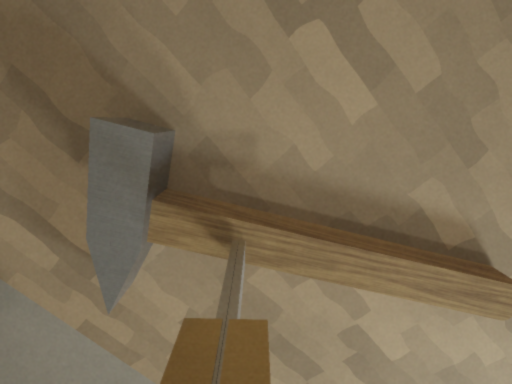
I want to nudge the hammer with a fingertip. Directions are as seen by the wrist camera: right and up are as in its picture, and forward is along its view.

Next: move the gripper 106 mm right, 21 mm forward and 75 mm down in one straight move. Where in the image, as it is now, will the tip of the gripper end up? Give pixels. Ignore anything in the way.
(392, 349)

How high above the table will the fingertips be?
30 mm

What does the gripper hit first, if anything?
Nothing

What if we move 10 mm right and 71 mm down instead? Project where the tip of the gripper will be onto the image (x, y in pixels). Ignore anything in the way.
(255, 366)

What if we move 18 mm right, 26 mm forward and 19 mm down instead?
(266, 267)

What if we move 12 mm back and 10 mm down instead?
(237, 273)

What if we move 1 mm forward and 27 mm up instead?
(239, 206)

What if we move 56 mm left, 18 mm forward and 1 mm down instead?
(158, 245)
